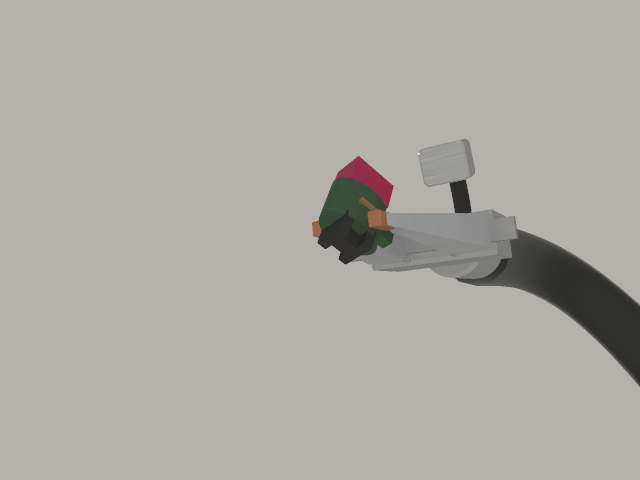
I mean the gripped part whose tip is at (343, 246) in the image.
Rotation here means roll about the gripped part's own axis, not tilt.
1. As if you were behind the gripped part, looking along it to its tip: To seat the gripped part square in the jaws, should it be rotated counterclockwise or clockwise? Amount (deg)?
Counterclockwise, 24°
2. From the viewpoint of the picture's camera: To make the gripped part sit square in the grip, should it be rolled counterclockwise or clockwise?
Clockwise
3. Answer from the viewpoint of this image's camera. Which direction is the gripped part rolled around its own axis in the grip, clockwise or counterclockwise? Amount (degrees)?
Counterclockwise, 24°
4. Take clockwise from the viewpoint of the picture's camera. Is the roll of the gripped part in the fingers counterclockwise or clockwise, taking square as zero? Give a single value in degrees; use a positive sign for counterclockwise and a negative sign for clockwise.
+24
